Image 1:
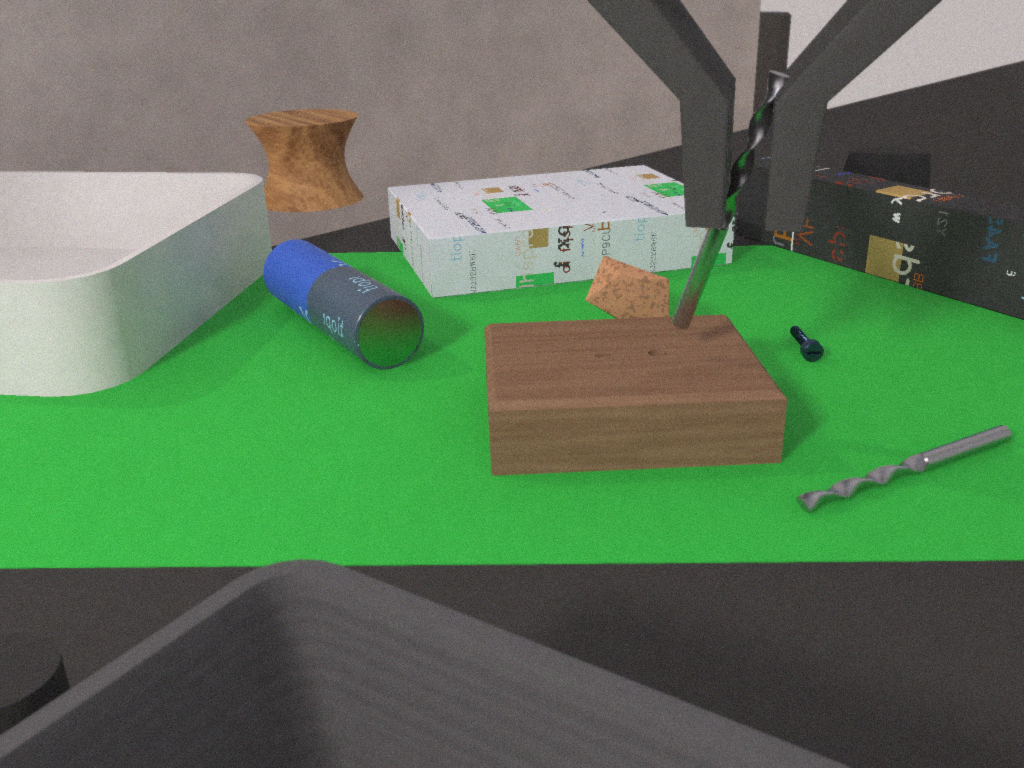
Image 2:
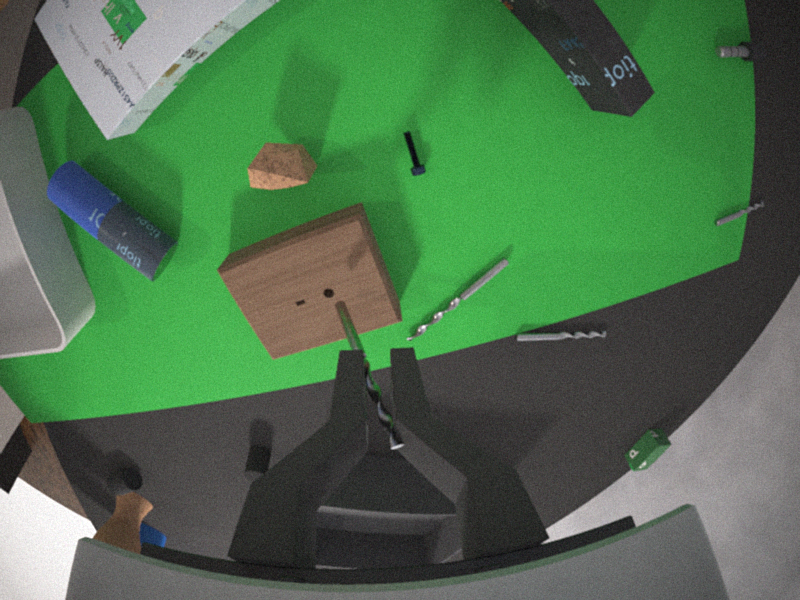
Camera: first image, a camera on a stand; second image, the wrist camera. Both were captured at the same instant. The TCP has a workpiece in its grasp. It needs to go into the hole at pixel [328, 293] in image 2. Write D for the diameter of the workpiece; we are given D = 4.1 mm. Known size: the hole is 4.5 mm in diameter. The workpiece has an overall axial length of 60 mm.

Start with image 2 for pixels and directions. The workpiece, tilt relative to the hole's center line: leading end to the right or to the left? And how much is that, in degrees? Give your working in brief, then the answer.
Leading end at x=339, y=304
50 mm back along its center line: x=384, y=416
If it were straight, that would be at x=330, y=404
The difference has a component of 58.3 px to the right
At about 3.58 px/mm, that's 58.3 / 3.58 = 16.3 mm
Its rear end leans asin(16.3 / 50) = 19° that way, so its leading end points to the left
Answer: Left, 19°
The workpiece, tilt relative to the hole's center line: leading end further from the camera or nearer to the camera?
Nearer
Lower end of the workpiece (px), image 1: x=679, y=324
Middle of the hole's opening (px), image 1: x=657, y=353
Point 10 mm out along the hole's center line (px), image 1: x=659, y=312
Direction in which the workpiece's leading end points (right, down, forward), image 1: [-0.21, 0.75, 0.62]
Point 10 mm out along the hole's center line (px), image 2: x=326, y=306
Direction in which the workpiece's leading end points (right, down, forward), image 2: [-0.36, -0.63, 0.69]
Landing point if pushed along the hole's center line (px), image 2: x=341, y=293
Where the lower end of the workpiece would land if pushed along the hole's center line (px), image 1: x=678, y=355
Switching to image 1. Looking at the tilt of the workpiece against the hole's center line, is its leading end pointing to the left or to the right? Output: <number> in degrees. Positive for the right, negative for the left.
-16
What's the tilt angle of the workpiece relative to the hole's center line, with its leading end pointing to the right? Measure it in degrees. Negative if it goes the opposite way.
-16
